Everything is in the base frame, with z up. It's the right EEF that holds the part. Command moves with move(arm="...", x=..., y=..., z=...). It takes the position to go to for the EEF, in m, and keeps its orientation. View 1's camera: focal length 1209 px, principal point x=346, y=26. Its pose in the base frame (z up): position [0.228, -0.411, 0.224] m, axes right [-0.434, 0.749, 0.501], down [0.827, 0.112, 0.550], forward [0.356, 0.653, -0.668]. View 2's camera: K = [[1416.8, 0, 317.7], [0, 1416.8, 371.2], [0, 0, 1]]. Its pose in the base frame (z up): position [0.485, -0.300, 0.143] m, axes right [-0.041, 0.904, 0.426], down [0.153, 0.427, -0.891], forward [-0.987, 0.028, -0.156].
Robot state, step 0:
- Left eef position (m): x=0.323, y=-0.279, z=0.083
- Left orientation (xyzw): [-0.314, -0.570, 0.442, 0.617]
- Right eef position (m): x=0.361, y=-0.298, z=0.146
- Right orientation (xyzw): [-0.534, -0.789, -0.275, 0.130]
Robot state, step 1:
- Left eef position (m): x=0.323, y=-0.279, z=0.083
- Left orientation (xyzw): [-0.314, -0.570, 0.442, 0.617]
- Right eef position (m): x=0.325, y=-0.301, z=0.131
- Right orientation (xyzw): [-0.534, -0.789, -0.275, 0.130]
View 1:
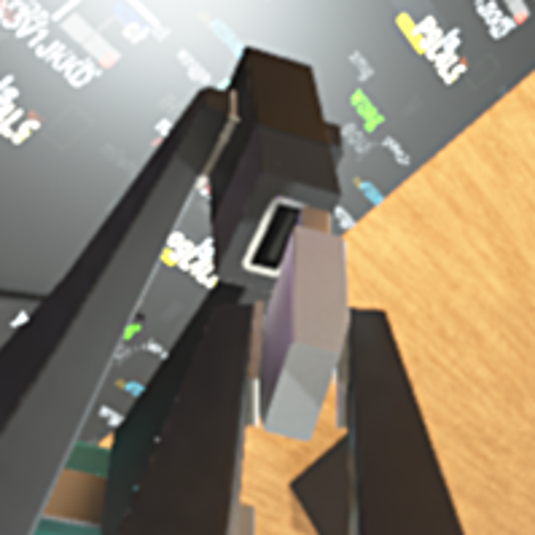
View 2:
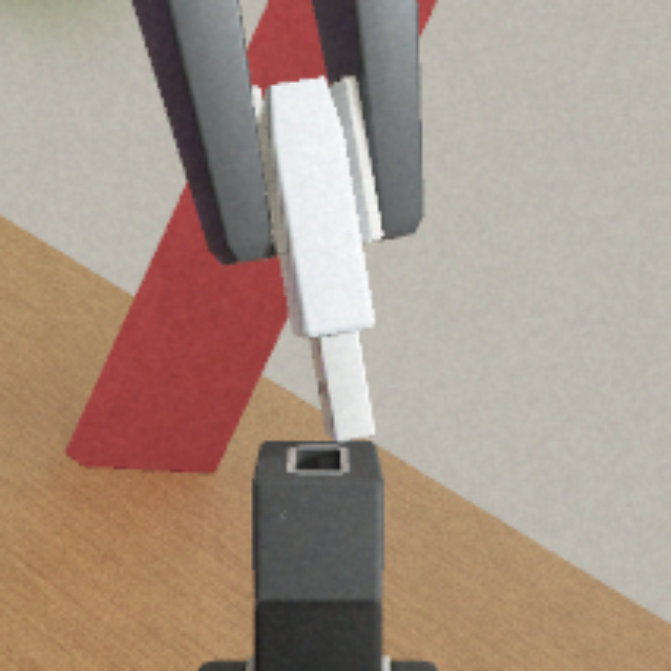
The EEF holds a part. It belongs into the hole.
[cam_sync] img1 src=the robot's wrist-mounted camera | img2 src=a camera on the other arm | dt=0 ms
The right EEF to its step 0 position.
move(arm="right", x=0.361, y=-0.298, z=0.146)
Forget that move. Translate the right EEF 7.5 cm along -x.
move(arm="right", x=0.250, y=-0.301, z=0.131)
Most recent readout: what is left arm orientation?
[-0.314, -0.570, 0.442, 0.617]
